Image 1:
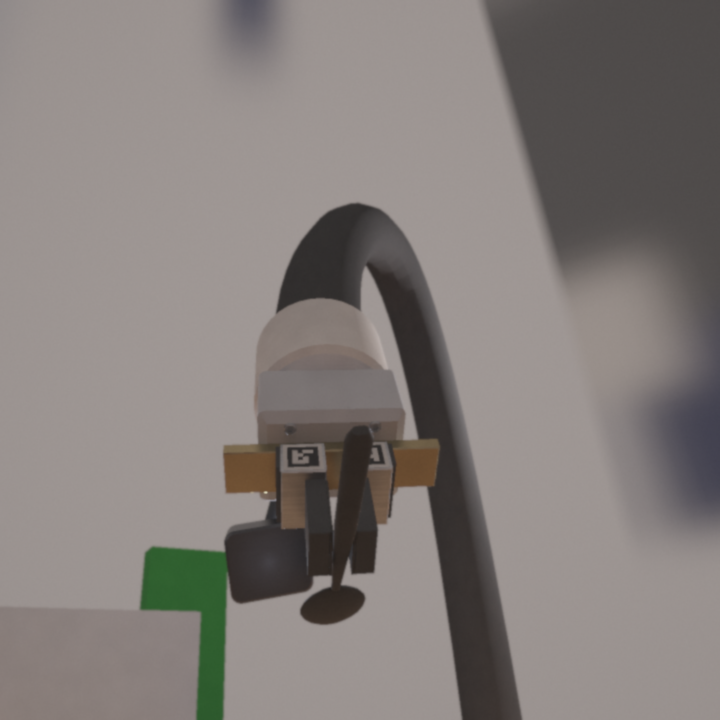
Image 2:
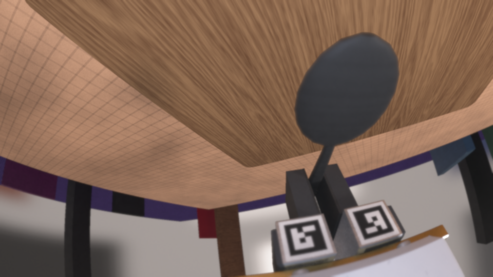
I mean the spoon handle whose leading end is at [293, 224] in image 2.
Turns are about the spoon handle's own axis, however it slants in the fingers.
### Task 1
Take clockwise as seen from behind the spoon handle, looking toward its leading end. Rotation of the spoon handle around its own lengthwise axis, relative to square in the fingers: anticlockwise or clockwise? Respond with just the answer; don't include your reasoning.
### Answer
Clockwise
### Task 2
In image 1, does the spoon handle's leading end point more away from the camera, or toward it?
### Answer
Toward
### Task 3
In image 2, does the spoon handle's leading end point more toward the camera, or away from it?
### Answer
Away
